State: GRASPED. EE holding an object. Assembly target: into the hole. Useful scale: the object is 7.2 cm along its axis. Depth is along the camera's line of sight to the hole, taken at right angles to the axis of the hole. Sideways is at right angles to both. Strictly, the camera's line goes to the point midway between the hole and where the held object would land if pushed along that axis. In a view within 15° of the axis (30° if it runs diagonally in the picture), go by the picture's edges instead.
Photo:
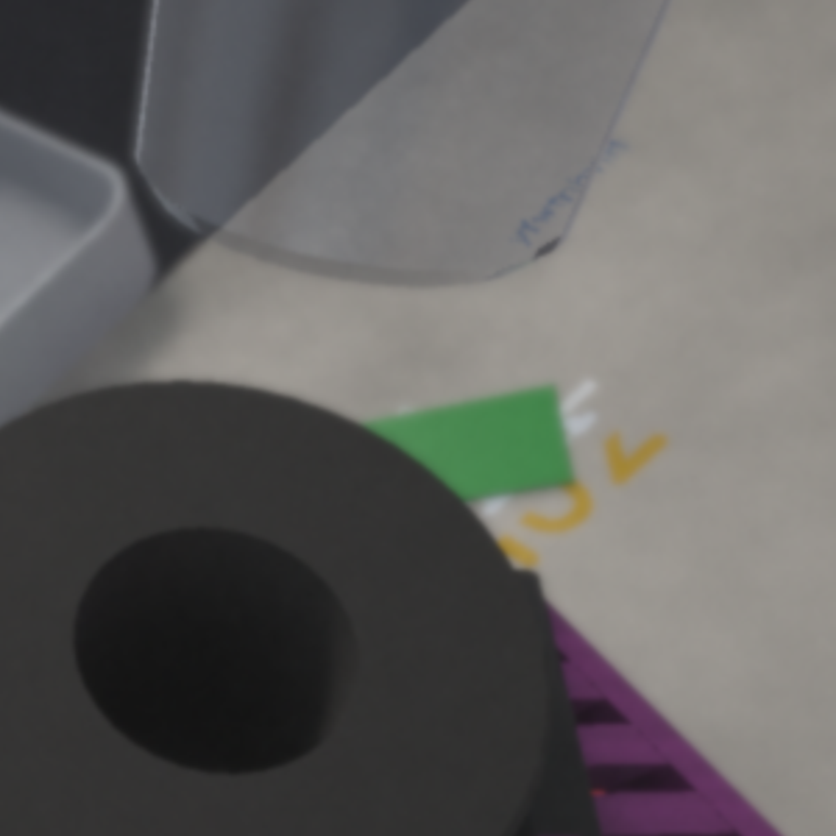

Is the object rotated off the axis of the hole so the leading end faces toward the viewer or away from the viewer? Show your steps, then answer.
If it were straight, the object would be seen about 58° from end-on
It's seen about 72° from end-on
Its back end leans 72 - 58 = 14° away from the viewer, so its leading end points toward the viewer
=> toward

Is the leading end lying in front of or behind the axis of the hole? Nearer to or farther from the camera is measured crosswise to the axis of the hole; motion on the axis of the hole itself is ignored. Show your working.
Leading end at (342, 203), hole at (216, 641)
Gap along the axis ≈ 28.1 mm
Pushed straight in, it lands at (214, 586)
Its miss has a component of 52.1 px away from the viewer
Scale that way ≈ 12.4 px/mm
Offset = 52.1 / 12.4 = 4.2 mm
=> behind

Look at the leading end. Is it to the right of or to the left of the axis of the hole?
left

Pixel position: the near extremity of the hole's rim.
(174, 764)

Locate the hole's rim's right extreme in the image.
(355, 689)

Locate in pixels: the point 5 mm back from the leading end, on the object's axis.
(380, 65)

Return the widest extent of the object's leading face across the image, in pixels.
388 px

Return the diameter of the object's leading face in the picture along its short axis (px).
134 px

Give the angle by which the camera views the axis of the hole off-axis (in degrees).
34°

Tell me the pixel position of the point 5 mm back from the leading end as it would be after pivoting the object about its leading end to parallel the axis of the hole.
(384, 80)

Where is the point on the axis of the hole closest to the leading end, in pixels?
(352, 273)
